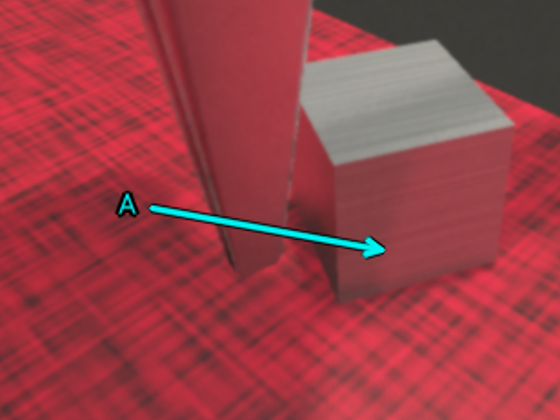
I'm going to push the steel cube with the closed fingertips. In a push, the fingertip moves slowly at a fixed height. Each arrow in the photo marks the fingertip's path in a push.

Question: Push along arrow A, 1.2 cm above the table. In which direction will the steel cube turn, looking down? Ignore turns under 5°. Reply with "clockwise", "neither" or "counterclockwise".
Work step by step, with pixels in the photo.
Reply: The push goes from [152, 208] to [381, 249].
In the photo, it goes mostly right.
The center of mass is at [390, 165]. Projected to the push's height, it's at [389, 193].
The push's line passes below the center of mass.
Pushing right, below the center of mass, turns it counterclockwise.
Answer: counterclockwise
